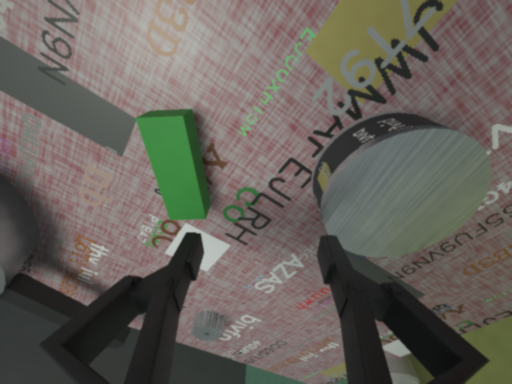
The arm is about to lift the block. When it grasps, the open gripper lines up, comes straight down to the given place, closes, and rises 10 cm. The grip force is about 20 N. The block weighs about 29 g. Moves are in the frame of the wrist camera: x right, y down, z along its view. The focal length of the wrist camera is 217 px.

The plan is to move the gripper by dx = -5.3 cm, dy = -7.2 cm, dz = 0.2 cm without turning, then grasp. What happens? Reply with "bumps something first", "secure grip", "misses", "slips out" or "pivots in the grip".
secure grip
